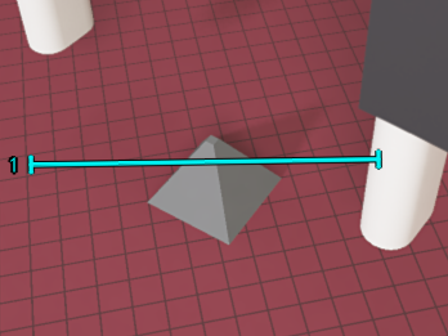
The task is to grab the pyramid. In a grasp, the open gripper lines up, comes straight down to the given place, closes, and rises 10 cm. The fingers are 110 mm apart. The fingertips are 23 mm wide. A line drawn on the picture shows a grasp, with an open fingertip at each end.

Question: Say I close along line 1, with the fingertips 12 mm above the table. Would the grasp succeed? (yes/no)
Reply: no
